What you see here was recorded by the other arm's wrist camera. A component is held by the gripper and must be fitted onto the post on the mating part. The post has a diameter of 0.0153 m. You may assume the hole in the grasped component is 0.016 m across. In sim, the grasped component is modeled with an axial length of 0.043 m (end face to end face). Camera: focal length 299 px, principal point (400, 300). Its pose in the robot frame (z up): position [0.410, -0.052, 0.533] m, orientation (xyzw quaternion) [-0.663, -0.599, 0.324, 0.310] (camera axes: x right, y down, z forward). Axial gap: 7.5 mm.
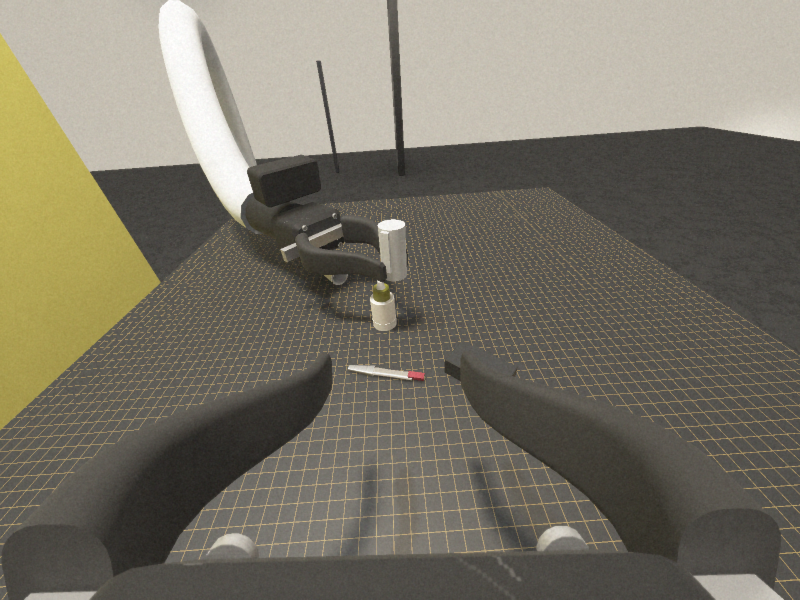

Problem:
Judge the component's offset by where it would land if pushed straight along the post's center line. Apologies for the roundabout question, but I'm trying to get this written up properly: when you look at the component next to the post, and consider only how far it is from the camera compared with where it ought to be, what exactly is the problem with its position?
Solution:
It's too close to the camera
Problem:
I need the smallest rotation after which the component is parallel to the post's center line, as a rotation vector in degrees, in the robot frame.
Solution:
[1, 1, 0]
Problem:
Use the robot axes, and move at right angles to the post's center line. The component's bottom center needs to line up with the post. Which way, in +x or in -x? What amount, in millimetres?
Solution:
4.7 mm -x
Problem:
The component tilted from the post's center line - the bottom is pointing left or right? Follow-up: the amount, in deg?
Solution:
1° left
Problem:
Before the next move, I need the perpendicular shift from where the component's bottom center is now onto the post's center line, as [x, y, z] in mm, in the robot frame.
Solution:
[-4.7, -12.5, 0.0]
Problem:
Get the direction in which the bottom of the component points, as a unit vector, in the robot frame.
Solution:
[0.01, -0.01, -1.00]
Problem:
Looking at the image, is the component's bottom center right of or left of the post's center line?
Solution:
Right
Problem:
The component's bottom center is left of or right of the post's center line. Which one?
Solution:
Right
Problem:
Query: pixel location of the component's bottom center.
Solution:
(394, 275)
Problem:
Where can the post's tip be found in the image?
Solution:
(380, 281)
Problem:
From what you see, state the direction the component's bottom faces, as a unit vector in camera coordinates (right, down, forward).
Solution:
[0.05, 0.81, 0.59]
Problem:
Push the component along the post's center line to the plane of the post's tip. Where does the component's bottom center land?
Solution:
(395, 282)
